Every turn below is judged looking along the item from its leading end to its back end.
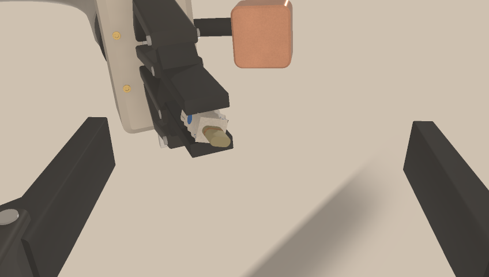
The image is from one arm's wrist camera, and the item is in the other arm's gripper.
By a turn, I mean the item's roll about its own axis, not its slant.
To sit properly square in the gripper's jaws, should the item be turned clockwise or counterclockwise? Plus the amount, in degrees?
Counterclockwise, 19°

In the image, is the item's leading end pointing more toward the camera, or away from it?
Toward

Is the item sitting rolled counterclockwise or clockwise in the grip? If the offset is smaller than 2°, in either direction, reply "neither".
Clockwise
